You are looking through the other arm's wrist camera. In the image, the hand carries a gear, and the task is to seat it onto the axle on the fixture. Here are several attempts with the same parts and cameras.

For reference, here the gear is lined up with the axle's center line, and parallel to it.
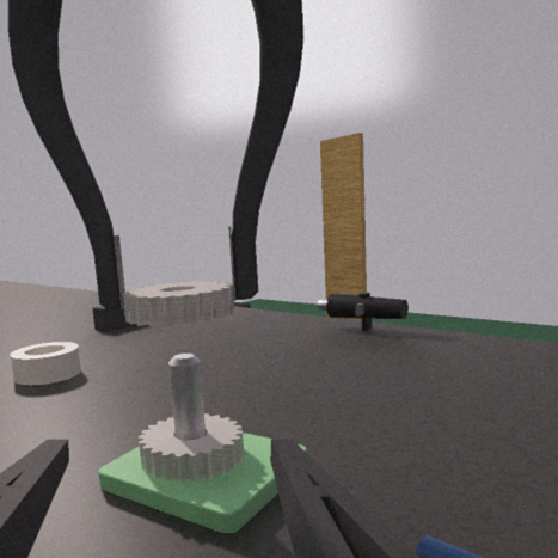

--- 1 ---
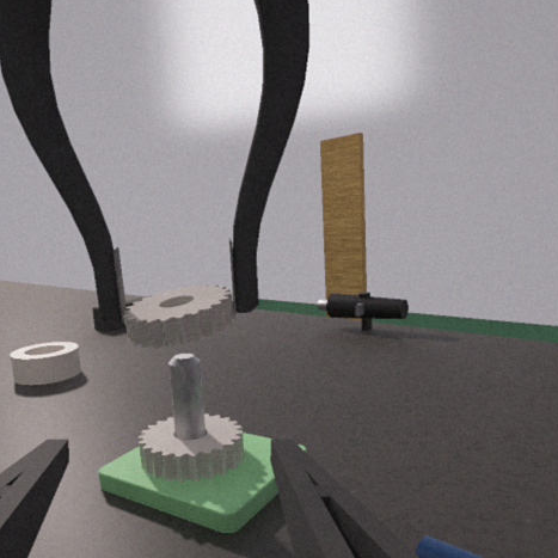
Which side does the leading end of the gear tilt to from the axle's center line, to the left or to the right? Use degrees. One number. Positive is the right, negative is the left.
7
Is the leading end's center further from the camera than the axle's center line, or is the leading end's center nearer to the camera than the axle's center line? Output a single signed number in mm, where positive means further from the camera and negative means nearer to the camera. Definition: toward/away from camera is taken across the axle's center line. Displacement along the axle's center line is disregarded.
0
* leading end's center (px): x=182, y=326
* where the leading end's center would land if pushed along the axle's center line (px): x=184, y=356

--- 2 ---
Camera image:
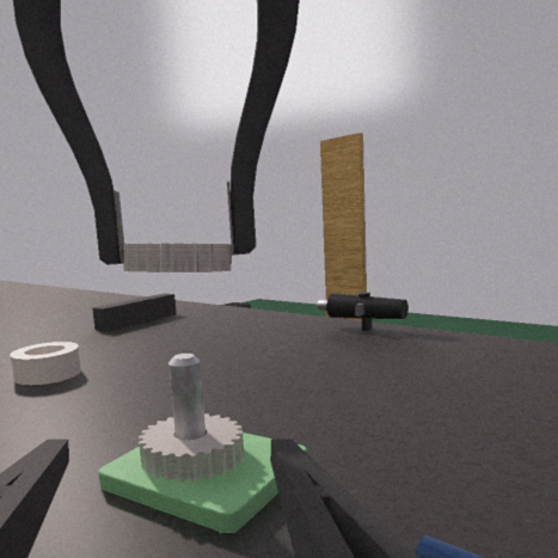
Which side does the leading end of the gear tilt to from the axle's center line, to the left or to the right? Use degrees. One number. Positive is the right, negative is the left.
-5
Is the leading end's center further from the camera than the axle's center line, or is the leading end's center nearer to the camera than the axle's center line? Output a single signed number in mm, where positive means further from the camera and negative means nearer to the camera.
5
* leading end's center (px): x=177, y=270
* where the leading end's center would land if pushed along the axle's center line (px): x=184, y=352

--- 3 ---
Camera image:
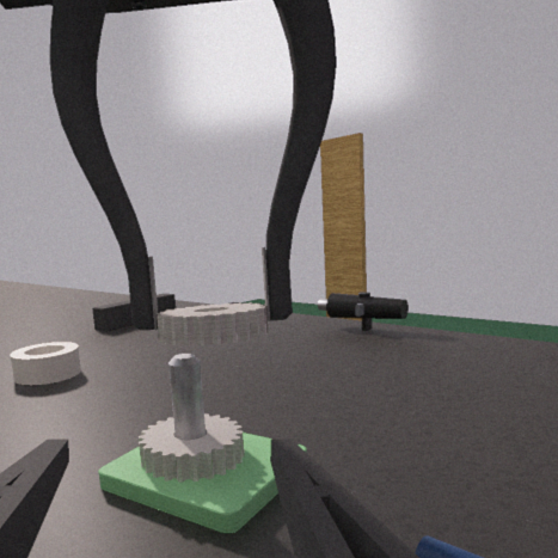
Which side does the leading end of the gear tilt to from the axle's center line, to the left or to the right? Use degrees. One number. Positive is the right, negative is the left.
0
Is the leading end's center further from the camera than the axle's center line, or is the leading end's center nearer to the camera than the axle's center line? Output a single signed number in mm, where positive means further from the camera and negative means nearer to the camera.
-2
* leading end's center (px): x=213, y=335
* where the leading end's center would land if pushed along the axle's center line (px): x=214, y=355

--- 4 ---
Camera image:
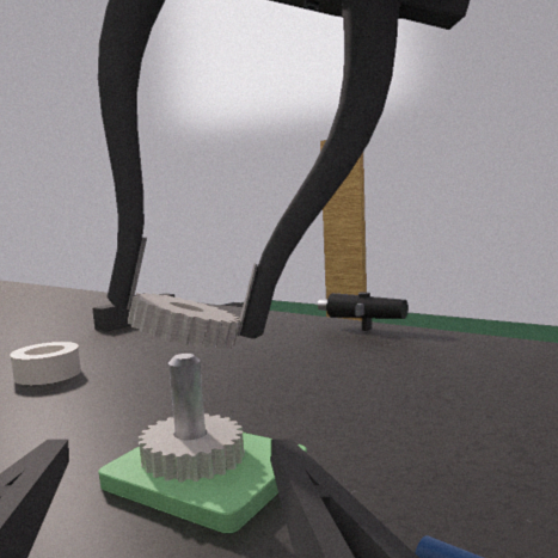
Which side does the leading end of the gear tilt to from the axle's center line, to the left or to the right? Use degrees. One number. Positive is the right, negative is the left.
-18
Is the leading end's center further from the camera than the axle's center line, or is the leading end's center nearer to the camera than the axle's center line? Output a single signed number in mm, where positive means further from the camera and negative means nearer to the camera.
-2
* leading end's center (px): x=181, y=332
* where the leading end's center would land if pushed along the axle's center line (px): x=183, y=357
